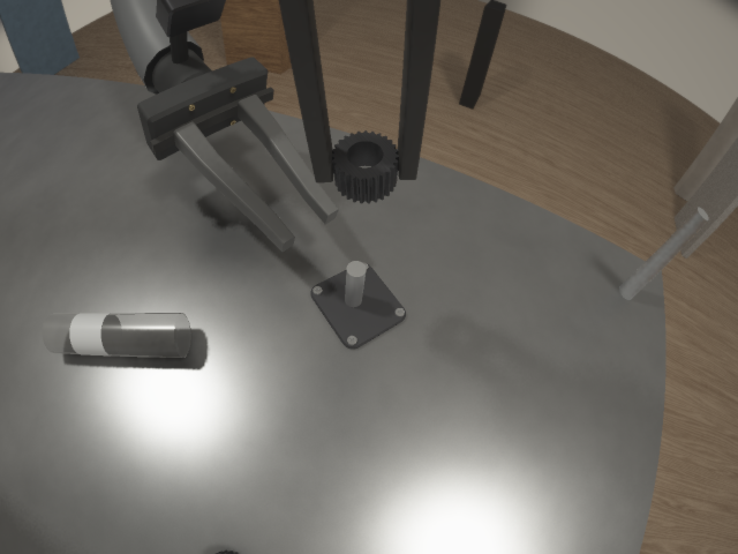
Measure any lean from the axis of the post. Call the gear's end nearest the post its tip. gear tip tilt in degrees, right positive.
5

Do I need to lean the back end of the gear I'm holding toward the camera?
No.

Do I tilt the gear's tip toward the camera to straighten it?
Yes.
